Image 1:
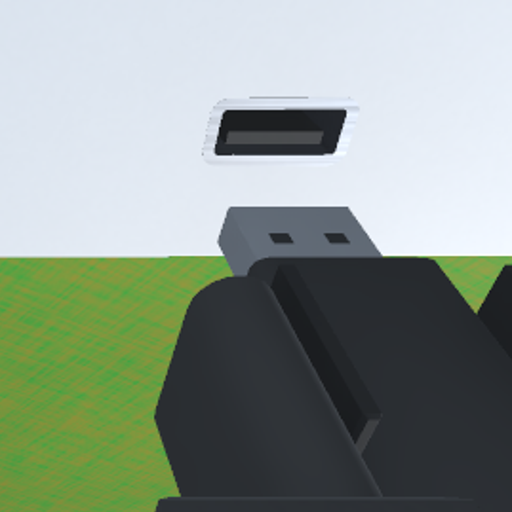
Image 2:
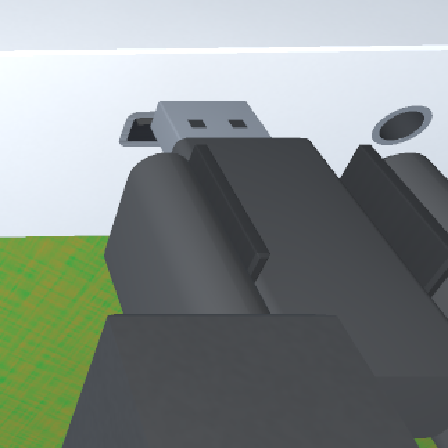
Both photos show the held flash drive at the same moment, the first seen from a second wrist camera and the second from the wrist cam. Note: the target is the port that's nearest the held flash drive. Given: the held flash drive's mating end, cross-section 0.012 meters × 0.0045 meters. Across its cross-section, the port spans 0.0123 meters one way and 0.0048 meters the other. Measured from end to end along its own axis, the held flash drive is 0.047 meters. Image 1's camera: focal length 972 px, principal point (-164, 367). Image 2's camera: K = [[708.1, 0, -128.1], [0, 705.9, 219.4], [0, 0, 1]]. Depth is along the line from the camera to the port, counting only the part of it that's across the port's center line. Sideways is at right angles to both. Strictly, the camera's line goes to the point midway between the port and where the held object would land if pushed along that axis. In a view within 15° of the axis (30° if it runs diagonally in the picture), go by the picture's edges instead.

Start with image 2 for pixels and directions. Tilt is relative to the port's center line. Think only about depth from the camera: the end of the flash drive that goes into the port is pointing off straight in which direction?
Away from the camera
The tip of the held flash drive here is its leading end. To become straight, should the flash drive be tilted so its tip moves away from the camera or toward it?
It should be tilted so its tip moves toward the camera.
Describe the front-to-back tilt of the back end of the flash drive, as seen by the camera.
Leaning toward the camera
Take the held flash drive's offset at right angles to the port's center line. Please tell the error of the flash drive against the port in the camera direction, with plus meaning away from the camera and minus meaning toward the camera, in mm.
-6.6 mm
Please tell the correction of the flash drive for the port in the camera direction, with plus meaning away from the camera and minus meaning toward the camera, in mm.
+6.6 mm
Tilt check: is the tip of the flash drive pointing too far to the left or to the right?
left
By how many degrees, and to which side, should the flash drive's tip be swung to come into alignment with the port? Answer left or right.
3.5 degrees, right
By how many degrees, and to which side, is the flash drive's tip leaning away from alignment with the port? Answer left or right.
3.5 degrees, left
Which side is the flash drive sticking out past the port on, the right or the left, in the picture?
right
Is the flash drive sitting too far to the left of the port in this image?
No
